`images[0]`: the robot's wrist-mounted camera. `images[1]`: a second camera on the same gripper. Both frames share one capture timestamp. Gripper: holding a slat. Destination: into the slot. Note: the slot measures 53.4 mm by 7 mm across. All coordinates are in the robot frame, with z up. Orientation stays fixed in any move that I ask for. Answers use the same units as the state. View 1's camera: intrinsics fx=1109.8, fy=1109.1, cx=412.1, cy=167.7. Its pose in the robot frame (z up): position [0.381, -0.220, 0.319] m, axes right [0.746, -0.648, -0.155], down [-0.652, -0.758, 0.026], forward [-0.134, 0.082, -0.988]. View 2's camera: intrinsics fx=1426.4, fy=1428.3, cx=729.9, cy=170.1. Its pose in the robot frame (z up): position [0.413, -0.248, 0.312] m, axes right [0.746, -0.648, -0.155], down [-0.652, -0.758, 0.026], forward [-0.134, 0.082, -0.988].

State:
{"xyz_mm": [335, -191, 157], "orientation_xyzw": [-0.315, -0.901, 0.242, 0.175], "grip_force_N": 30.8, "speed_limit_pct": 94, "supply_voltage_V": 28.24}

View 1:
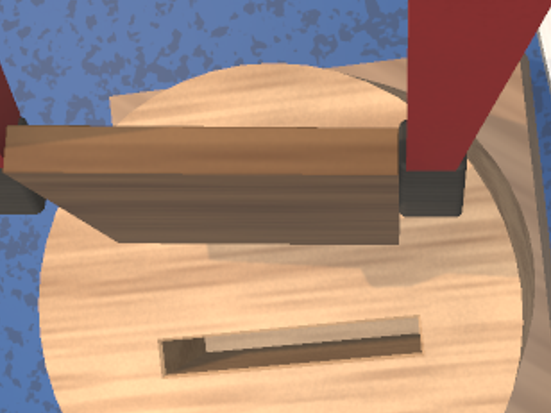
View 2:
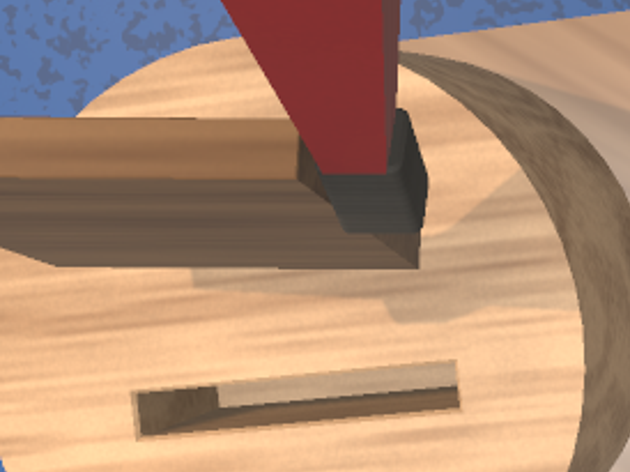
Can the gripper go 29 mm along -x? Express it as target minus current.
[-29, 0, 0]
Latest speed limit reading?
94%
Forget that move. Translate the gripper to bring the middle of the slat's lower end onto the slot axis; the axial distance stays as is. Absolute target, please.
[320, -211, 157]
